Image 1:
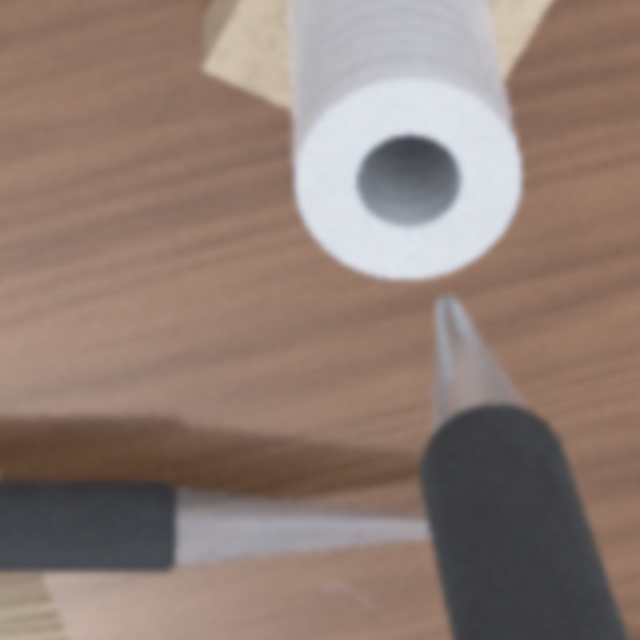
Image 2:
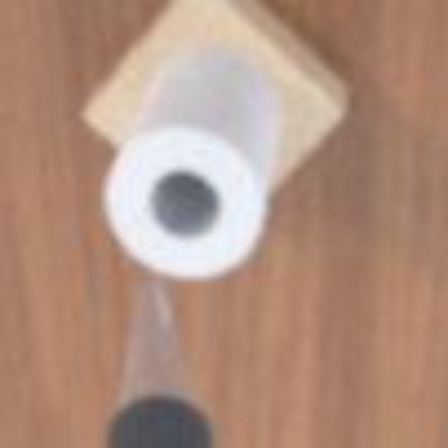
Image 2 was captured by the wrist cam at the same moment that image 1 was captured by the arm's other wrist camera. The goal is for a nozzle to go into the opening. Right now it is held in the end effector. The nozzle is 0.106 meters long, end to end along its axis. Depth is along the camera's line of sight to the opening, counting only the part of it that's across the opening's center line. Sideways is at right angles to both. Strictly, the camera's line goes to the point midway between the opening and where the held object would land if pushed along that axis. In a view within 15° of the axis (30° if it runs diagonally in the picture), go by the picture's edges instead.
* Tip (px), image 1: (447, 305)
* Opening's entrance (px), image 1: (408, 181)
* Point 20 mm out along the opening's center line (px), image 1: (421, 286)
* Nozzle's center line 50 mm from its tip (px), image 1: (514, 550)
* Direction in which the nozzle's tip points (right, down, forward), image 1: [-0.14, -0.39, 0.91]
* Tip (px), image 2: (150, 279)
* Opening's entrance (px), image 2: (185, 205)
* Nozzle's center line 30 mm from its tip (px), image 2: (158, 408)
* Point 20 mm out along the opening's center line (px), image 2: (166, 264)
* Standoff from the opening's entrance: 20.9 mm
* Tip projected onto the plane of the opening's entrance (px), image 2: (171, 217)
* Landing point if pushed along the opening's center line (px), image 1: (432, 194)
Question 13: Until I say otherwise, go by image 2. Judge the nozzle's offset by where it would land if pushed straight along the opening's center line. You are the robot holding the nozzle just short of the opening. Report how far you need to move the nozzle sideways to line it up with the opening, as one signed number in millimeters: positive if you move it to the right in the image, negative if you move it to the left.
+1.3 mm
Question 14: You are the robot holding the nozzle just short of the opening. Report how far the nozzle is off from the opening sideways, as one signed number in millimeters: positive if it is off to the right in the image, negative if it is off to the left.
-1.3 mm
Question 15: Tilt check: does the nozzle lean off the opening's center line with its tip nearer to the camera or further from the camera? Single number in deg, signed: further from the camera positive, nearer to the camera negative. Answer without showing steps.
-1
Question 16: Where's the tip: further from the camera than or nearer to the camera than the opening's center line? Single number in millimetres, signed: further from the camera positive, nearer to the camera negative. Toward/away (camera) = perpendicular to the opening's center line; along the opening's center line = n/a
2.3
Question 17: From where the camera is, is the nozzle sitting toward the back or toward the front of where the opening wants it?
back
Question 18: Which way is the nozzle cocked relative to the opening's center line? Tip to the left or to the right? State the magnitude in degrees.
Left, 10°
